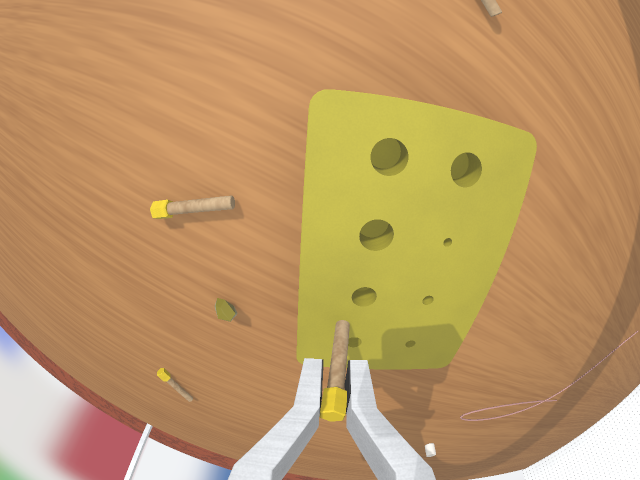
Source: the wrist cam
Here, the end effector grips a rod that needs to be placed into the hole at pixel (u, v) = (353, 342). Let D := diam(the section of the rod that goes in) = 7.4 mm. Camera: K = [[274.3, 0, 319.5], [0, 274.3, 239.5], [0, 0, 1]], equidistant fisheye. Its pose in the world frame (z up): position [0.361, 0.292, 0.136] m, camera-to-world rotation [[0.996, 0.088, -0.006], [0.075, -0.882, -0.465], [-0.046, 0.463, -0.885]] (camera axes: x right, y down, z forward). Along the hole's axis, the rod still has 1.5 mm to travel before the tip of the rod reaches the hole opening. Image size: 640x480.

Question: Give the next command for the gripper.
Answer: Tilt the rod's rear end 5° right, pivoting on its leading end. Move the rod 5.6 mm right and 16.8 mm away from the camera. Then push it straight in.
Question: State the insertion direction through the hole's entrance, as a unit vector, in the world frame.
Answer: [0.00, 0.00, -1.00]
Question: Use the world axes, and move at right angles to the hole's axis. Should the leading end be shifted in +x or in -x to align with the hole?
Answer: +x
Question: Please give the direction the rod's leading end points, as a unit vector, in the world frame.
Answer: [0.09, 0.04, -1.00]
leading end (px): (342, 324)
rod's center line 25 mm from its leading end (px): (338, 362)
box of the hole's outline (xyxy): [346, 337, 361, 347]
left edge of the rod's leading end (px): (335, 324)
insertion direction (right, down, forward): [0.05, -0.46, 0.89]
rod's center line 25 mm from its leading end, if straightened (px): (343, 361)
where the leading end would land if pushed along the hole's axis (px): (342, 322)
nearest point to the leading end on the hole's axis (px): (353, 344)
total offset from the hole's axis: 17.7 mm
